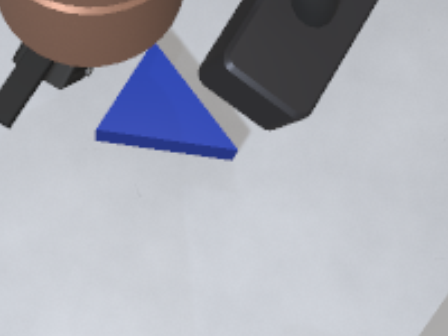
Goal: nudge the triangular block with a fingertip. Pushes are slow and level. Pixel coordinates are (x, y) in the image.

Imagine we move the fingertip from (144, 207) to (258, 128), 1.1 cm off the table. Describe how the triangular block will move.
It slides, and turns counterclockwise by about 30° (seen from above).
